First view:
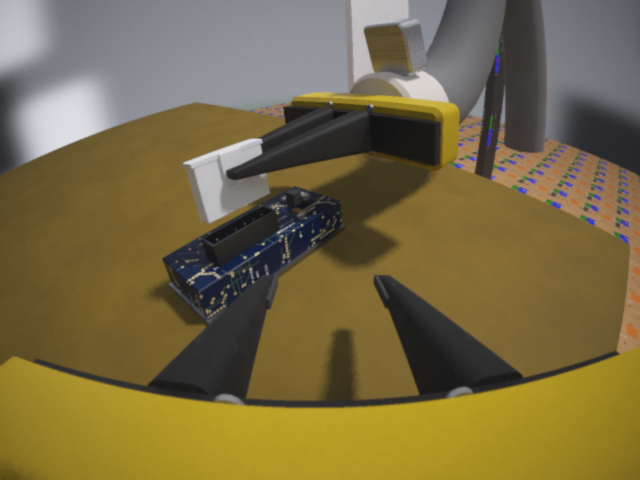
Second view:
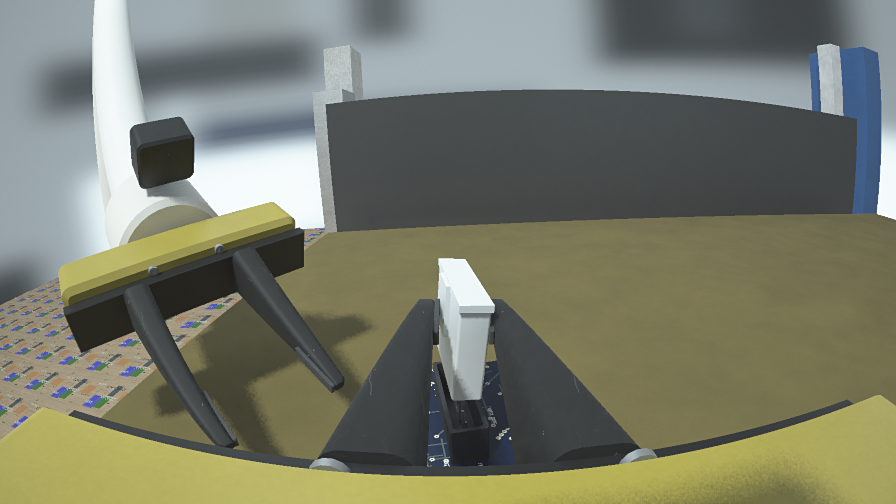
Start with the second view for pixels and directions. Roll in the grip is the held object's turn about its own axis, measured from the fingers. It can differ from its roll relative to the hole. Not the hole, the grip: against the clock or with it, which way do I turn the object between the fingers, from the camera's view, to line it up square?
with
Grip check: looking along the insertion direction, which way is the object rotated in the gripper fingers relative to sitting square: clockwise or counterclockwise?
Counterclockwise
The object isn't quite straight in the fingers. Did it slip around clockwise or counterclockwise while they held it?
It slipped around counterclockwise, 8 degrees.
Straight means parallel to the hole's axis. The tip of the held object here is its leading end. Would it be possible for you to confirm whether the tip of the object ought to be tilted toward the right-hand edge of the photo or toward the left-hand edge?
It ought to be tilted toward the right-hand edge.
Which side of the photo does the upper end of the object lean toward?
The right.
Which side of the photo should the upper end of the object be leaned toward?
The left.
